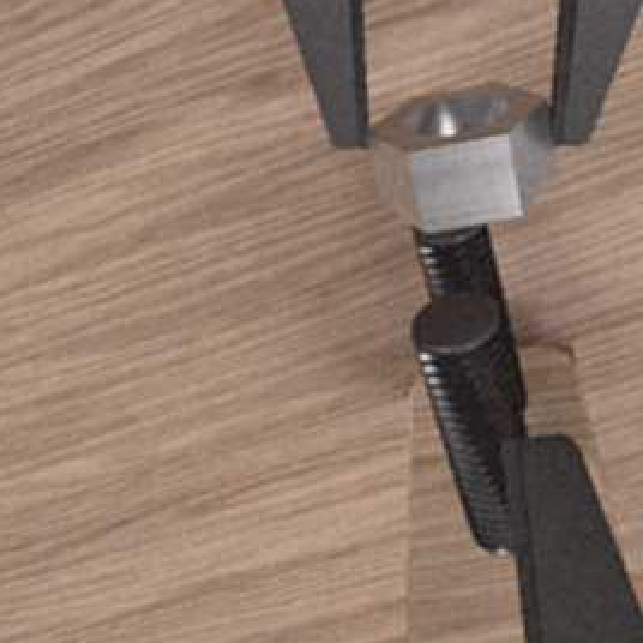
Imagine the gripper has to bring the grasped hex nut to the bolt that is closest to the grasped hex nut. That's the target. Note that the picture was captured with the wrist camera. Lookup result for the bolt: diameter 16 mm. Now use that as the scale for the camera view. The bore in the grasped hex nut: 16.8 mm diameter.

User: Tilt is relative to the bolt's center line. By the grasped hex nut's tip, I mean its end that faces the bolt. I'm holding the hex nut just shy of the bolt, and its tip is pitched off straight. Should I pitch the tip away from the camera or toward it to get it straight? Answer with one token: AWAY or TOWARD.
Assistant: AWAY

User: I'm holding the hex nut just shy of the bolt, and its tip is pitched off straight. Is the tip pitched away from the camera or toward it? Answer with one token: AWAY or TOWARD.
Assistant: TOWARD

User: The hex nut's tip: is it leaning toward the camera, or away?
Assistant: toward

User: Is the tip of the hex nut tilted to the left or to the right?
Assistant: The tip is tilted to the left.

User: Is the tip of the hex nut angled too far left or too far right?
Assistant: Too far left

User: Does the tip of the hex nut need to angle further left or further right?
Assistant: Further right

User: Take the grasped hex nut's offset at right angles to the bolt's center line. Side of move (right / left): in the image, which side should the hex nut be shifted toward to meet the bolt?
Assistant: Left

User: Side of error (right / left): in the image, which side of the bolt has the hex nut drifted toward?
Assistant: Right

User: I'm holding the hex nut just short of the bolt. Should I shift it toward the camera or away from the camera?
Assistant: I should shift it toward the camera.
